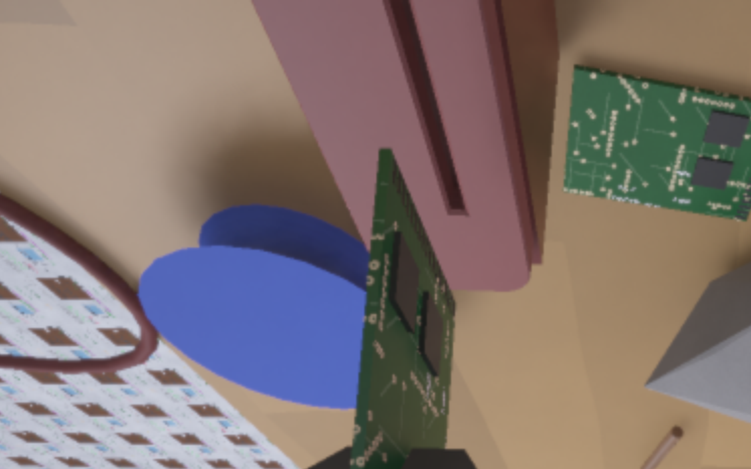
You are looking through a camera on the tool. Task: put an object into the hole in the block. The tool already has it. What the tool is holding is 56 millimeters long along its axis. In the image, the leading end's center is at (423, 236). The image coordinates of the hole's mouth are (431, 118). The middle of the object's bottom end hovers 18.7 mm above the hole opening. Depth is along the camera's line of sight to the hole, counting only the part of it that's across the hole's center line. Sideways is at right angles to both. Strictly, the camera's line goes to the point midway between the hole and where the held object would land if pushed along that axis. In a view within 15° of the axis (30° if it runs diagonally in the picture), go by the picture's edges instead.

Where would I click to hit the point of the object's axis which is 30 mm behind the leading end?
(410, 413)
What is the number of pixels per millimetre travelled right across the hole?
6.8
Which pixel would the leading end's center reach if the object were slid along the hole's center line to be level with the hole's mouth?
(436, 144)
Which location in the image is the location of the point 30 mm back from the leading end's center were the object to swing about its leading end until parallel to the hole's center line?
(401, 402)
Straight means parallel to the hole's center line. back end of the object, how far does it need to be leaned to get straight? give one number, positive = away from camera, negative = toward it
-6.0°
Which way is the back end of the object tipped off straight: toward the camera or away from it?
The back end is tipped away from the camera.
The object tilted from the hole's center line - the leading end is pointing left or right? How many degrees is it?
Left, 2.9 degrees
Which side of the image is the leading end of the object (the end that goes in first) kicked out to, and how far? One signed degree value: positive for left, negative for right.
2.9°
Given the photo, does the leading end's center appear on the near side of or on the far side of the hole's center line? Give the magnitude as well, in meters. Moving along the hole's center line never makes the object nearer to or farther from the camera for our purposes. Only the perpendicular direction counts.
Far side, 0.0046 m
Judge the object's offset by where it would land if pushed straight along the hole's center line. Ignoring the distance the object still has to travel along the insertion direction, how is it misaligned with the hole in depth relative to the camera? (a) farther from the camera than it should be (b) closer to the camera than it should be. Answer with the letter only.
a
